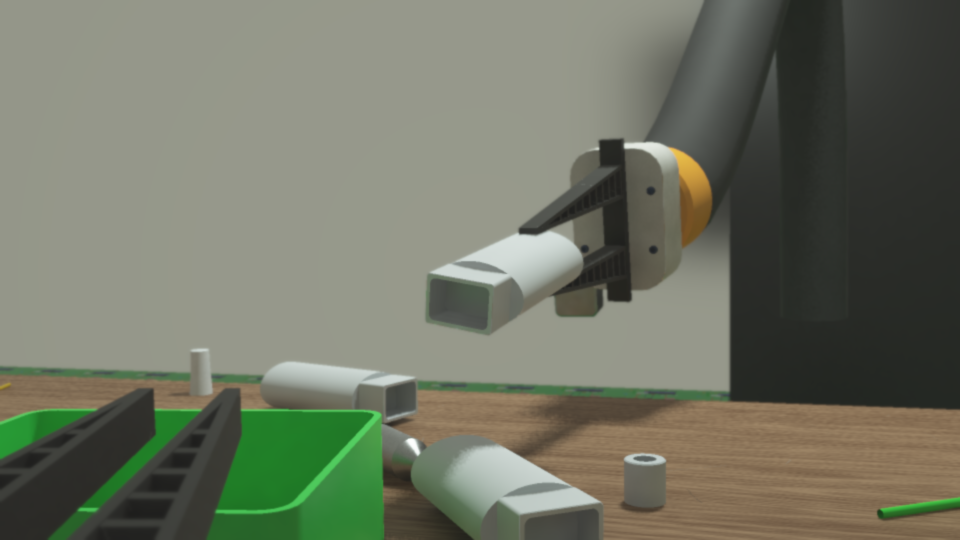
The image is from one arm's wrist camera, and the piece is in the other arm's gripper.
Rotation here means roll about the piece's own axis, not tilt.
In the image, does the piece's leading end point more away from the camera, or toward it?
toward

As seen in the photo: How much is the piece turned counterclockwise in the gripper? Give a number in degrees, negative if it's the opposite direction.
-8.8

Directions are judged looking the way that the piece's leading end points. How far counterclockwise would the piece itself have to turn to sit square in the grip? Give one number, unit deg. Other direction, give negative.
-8.8

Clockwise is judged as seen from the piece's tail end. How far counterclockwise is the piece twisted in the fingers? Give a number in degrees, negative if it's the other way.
8.8
